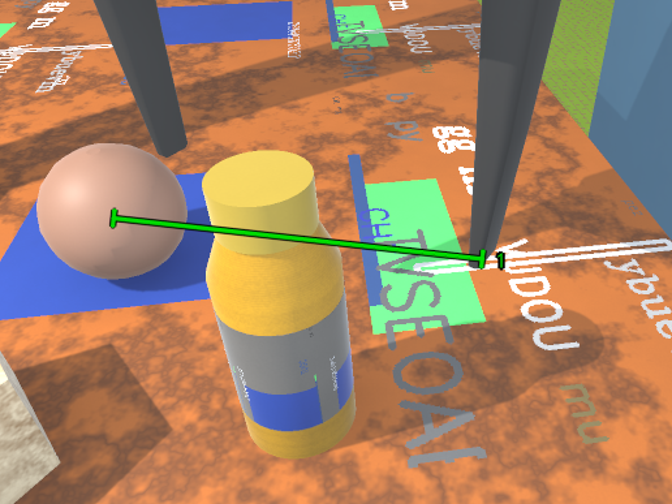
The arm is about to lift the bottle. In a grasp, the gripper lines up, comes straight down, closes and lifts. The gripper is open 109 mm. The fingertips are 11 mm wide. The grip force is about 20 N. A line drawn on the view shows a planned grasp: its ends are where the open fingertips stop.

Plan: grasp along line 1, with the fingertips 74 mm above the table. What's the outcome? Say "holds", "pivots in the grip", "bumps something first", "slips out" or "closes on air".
holds
